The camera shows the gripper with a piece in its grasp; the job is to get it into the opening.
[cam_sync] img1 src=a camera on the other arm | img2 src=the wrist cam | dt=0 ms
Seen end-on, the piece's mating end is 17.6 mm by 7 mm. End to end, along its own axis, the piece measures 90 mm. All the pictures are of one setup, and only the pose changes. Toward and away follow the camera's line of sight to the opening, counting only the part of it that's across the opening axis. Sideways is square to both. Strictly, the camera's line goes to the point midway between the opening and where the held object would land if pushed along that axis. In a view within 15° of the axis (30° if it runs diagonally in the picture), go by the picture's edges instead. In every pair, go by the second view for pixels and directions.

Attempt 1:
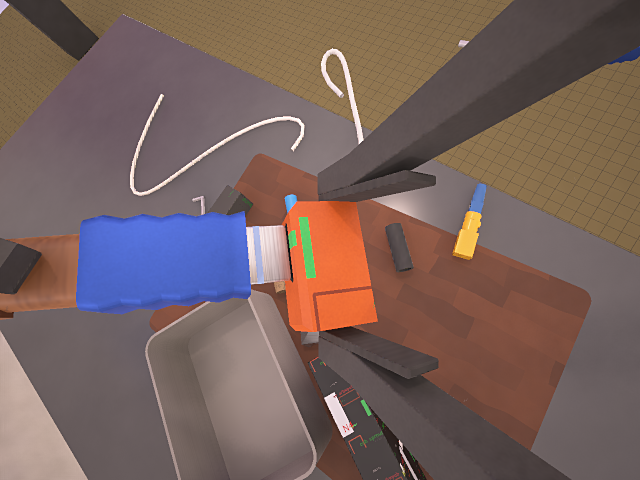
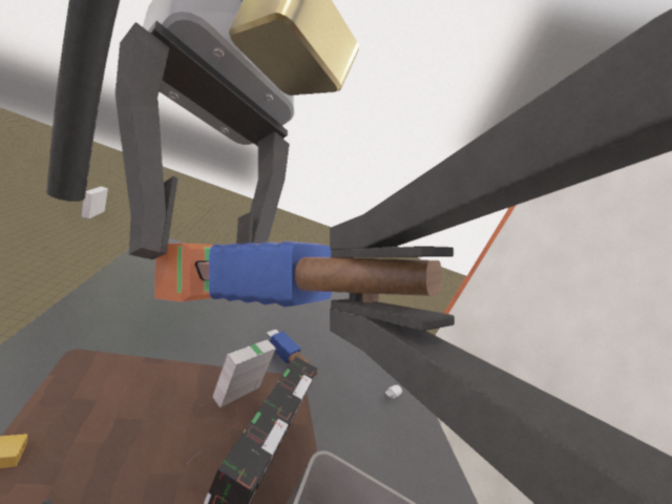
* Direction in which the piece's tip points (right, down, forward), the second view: [-0.85, 0.01, 0.53]

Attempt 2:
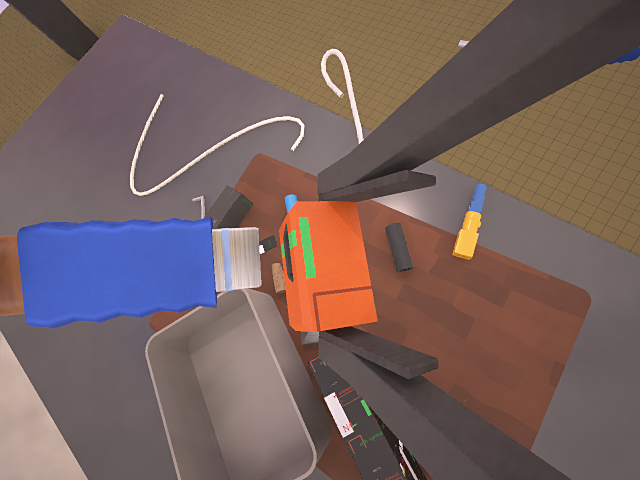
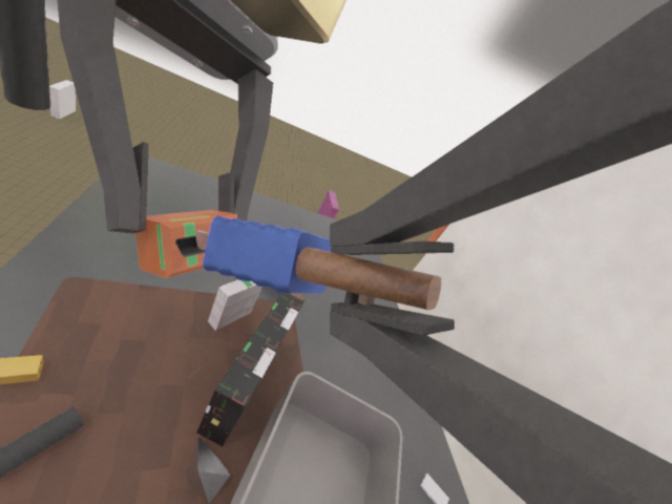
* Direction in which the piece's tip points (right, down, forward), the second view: [-0.85, -0.17, 0.49]

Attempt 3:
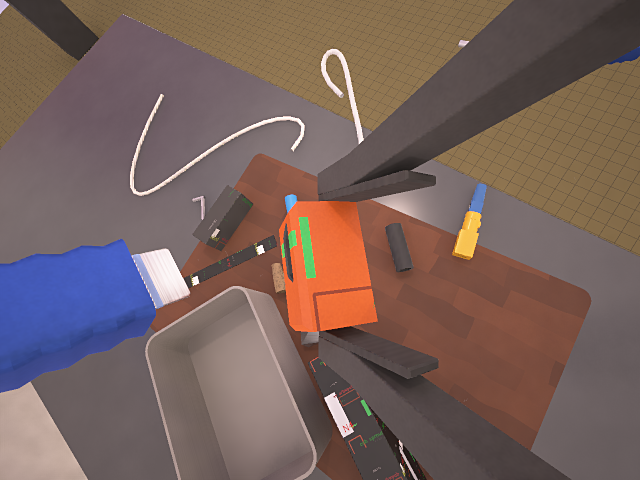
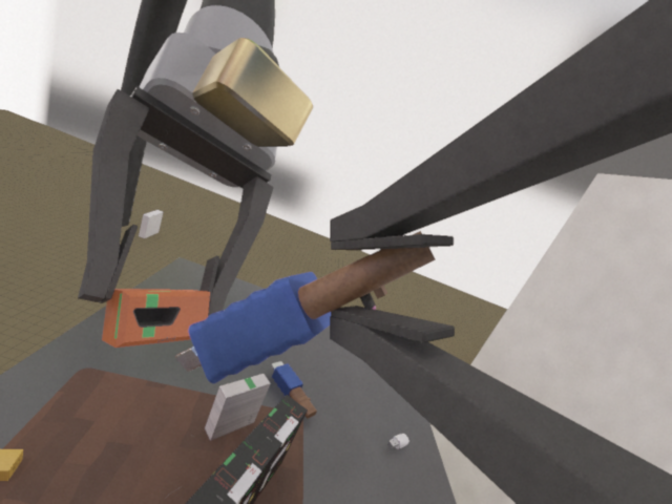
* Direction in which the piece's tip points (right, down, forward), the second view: [-0.86, 0.45, 0.26]

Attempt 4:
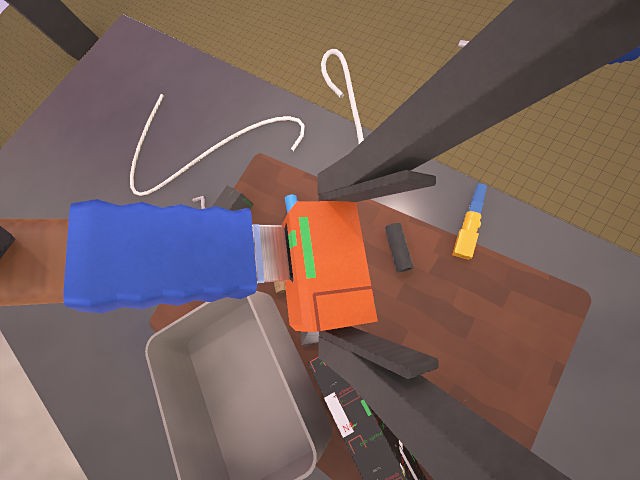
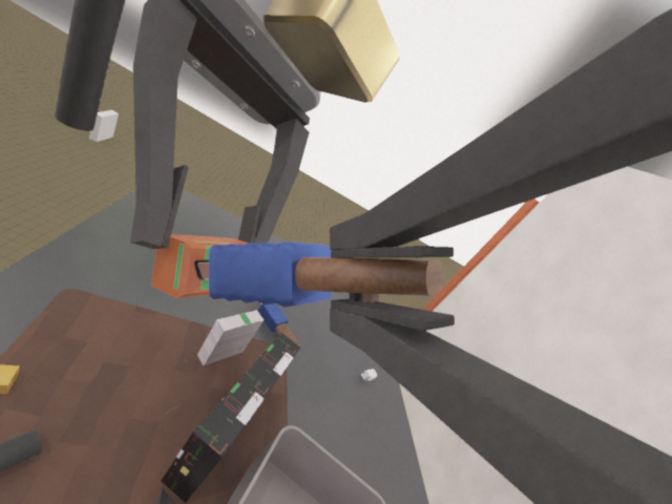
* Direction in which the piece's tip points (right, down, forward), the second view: [-0.85, 0.01, 0.53]
